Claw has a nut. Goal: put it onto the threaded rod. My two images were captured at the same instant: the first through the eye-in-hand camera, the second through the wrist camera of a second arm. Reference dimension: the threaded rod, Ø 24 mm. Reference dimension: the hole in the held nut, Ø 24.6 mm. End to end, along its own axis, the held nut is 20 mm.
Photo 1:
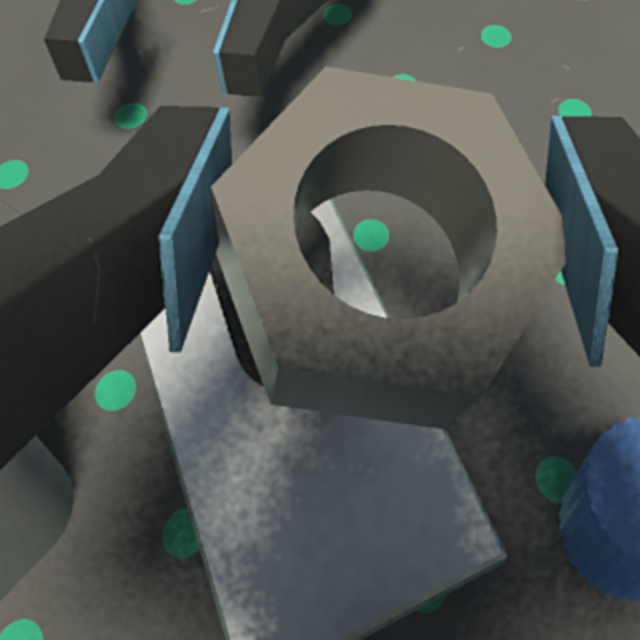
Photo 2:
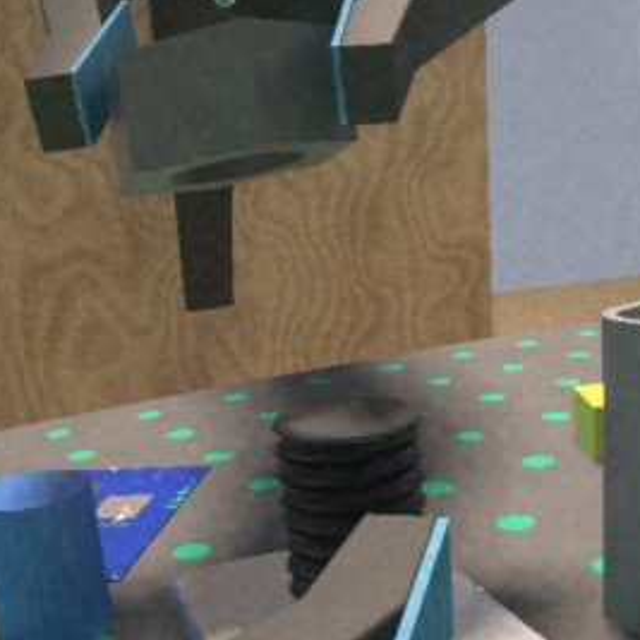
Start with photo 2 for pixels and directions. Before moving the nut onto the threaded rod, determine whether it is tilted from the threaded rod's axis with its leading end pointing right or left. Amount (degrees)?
7° right
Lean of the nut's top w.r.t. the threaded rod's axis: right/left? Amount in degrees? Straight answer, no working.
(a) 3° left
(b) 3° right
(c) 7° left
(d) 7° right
c
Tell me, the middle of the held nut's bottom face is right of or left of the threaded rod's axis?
Left
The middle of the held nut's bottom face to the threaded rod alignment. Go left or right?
Right
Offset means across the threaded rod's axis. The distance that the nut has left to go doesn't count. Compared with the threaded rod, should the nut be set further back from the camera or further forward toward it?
Further forward
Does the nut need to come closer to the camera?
Yes.
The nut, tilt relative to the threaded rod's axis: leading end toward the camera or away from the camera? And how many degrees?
9° toward
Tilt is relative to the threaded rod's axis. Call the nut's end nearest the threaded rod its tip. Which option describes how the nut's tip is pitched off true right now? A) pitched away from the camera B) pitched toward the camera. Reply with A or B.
B
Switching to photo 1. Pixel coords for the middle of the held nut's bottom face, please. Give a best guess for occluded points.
(372, 272)
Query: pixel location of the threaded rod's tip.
(268, 249)
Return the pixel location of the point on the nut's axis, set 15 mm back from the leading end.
(389, 232)
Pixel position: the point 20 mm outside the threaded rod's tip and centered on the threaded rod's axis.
(258, 194)
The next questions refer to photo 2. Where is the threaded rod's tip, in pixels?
(346, 413)
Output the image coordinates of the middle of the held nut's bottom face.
(235, 168)
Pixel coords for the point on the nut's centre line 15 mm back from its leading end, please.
(222, 85)
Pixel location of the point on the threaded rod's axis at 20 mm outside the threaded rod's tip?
(338, 284)
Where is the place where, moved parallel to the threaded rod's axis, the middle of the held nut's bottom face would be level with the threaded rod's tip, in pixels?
(250, 384)
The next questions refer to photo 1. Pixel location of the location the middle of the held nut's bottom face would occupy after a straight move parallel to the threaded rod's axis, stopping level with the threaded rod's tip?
(373, 373)
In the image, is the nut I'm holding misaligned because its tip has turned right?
No
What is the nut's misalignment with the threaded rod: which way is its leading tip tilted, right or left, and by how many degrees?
Left, 7 degrees
